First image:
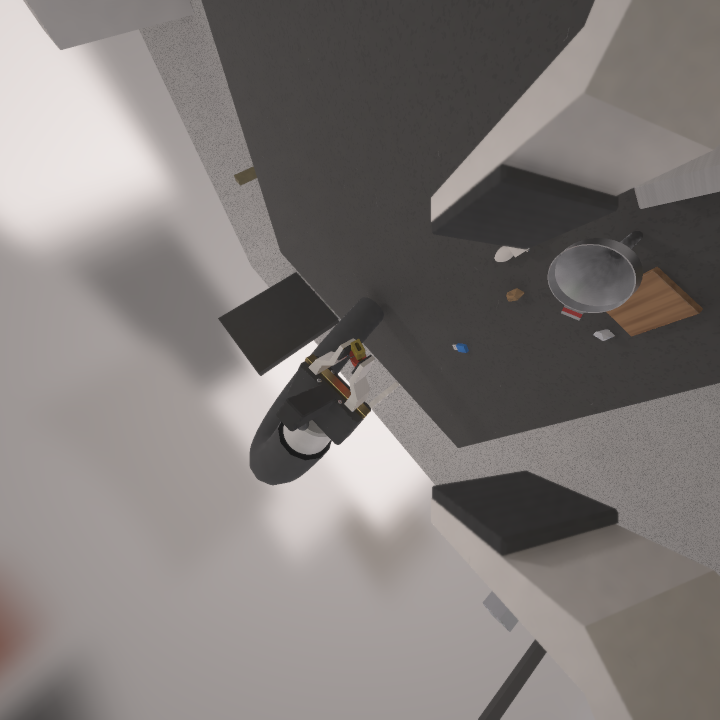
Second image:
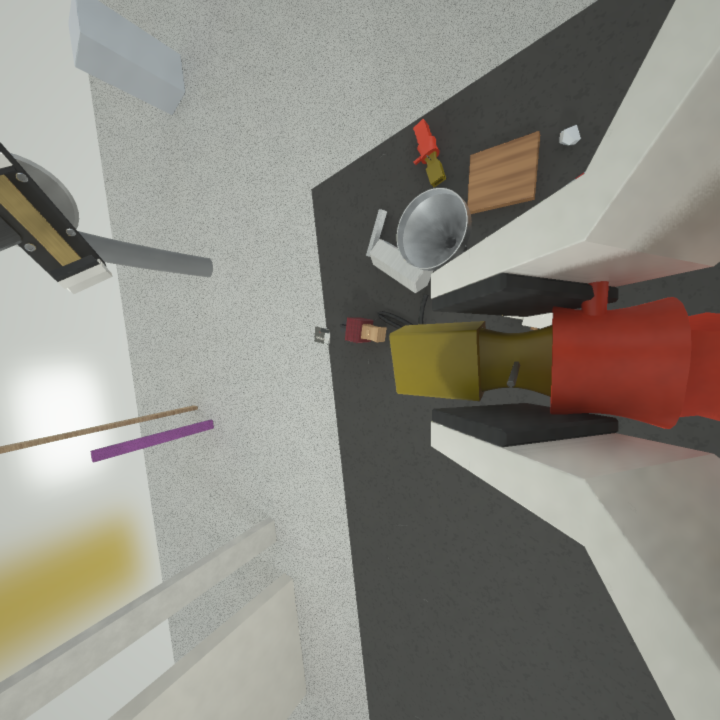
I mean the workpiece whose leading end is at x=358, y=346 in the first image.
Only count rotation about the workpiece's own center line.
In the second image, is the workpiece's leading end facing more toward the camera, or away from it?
away
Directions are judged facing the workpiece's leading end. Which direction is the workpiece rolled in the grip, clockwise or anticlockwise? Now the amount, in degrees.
17.6° clockwise
